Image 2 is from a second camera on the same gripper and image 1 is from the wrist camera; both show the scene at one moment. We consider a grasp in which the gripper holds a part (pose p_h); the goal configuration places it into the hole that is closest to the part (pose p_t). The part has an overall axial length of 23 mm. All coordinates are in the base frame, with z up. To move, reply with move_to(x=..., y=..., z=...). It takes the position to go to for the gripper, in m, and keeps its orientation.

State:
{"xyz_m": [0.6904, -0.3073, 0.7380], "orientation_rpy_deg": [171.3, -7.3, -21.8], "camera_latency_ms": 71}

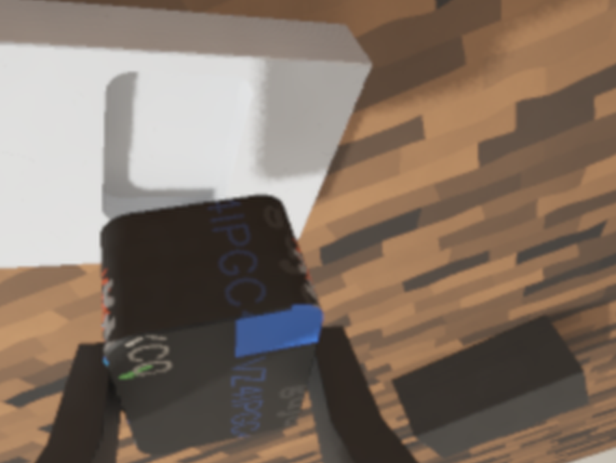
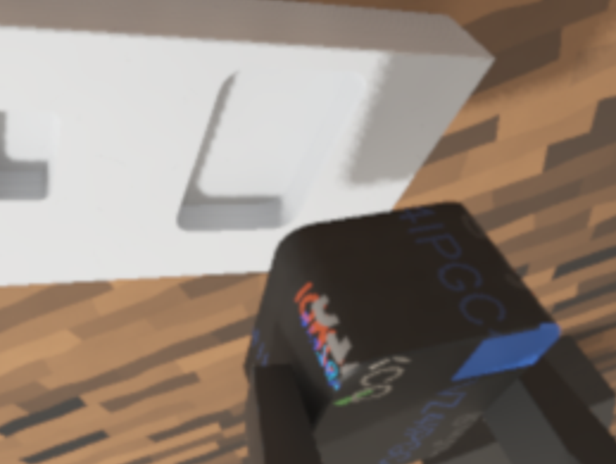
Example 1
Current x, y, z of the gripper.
[0.6904, -0.3073, 0.7380]
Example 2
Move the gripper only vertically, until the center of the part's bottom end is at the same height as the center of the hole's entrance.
move_to(x=0.6904, y=-0.3073, z=0.6989)
